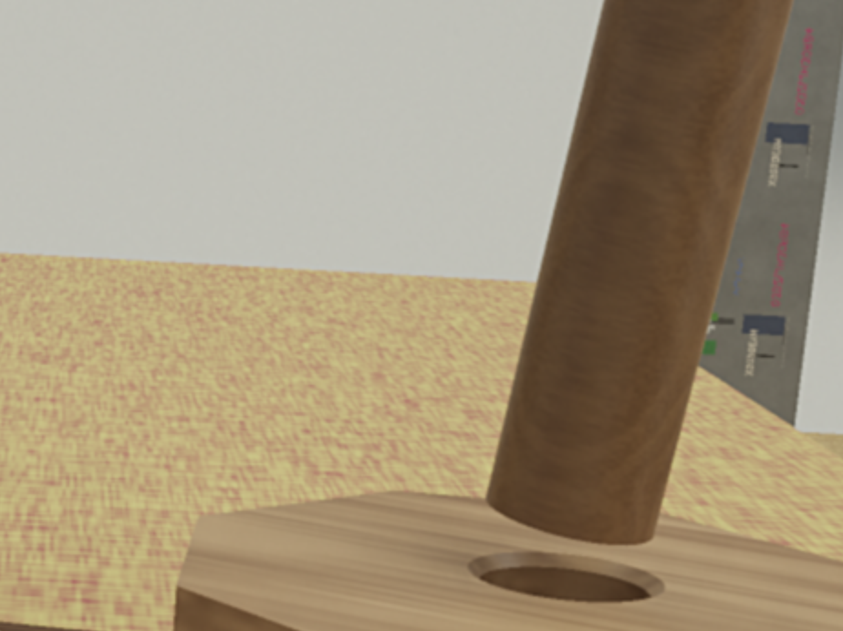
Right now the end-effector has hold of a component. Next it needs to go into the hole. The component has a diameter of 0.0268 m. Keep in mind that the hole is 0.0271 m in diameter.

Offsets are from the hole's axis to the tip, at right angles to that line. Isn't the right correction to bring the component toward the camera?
No
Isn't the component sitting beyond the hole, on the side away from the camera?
No
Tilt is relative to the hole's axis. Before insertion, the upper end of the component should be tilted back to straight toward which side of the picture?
Left
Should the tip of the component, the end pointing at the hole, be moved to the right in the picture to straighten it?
Yes
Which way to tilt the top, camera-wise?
Away from the camera.
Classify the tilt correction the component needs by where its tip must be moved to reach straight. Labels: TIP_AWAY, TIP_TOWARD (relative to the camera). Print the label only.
TIP_TOWARD
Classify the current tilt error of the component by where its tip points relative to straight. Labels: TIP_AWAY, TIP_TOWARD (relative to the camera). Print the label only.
TIP_AWAY
